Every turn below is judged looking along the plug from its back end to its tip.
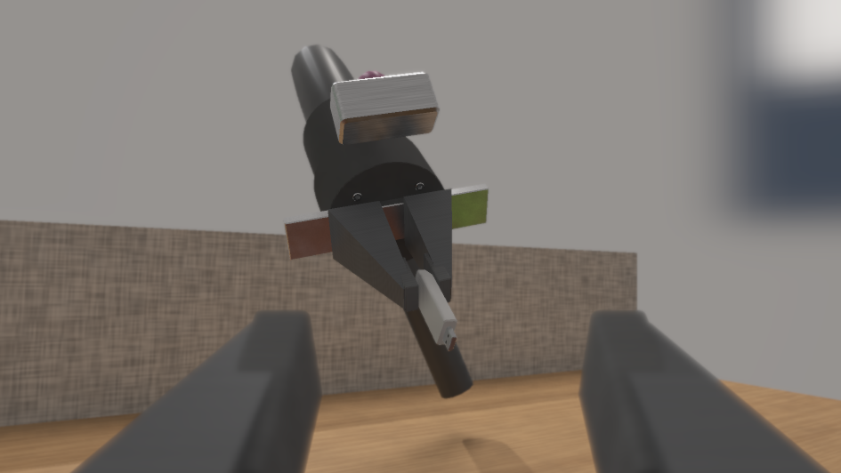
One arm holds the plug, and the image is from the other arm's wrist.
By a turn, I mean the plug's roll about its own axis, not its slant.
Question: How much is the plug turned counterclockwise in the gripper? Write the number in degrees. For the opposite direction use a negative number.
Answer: 16
